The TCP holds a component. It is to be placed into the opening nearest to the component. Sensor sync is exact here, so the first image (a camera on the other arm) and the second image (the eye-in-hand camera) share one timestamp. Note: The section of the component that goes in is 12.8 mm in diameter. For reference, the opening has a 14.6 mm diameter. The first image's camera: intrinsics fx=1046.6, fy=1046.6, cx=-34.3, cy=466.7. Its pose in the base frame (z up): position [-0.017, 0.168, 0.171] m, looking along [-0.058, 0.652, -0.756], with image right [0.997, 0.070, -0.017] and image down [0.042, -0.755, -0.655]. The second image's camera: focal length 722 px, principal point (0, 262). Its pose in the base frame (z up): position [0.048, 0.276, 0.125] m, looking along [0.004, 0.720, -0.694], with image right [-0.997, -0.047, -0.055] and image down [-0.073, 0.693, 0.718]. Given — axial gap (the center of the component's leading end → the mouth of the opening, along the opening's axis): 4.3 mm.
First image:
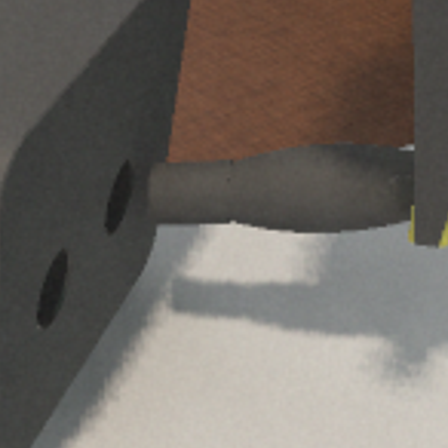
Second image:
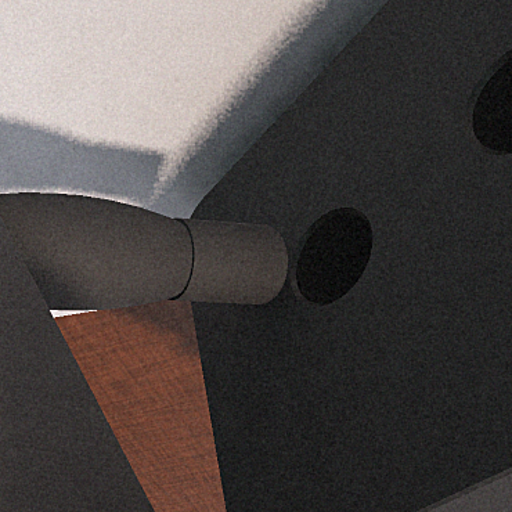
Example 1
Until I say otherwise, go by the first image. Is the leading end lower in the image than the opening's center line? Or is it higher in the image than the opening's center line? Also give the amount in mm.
2.2 mm higher
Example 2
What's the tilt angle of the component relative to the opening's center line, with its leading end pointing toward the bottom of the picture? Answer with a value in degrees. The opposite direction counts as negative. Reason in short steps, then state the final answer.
Leading end at (152, 194)
50 mm back along its center line: (411, 186)
If it were straight, that would be at (395, 260)
The difference has a component of 77.2 px toward the top of the picture
At about 5.44 px/mm, that's 77.2 / 5.44 = 14.2 mm
Its tail end leans asin(14.2 / 50) = 16° that way, so its leading end points toward the bottom of the picture
Answer: 16
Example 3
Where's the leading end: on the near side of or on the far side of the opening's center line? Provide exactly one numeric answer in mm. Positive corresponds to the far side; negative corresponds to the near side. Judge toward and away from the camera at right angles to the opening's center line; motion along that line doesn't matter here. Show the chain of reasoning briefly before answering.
The first image: leading end at (152, 194), opening at (120, 197)
The second image: leading end at (263, 264), opening at (328, 256)
Let g be the gap along the axis, d the offset away from the first image's camera, and s the offset downward in the first image
s ≈ -2.2 mm
In the first image it looks 6.4 mm out along the axis: 0.97 g + 0.26 d = 6.4
In the second image it looks 5.3 mm across the axis (down is positive): 0.38 d - 0.93 s = 5.3
Solving: g = 4.3 mm, d = 8.6 mm
Answer: 8.6
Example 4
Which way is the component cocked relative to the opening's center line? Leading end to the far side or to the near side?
near side
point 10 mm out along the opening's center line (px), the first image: (166, 209)
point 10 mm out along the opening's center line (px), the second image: (276, 233)
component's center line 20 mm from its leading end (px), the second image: (149, 257)
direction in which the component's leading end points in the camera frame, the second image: [0.97, 0.05, 0.25]
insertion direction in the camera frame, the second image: [0.90, 0.34, 0.28]
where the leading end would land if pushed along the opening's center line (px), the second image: (284, 273)
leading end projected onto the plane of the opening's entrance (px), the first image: (133, 189)
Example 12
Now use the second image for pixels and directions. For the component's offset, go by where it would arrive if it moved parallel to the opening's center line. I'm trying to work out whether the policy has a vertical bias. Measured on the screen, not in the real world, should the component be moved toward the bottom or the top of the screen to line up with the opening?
Top
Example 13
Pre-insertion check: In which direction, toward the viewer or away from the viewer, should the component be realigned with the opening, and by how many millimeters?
Toward the viewer, 7.4 mm
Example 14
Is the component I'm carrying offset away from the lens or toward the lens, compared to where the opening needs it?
It's offset away from the lens.
